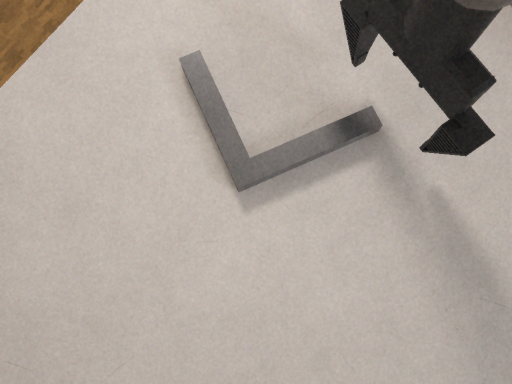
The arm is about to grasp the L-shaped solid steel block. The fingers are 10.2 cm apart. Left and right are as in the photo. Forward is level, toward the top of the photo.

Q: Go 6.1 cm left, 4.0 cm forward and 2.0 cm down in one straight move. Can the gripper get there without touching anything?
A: No.
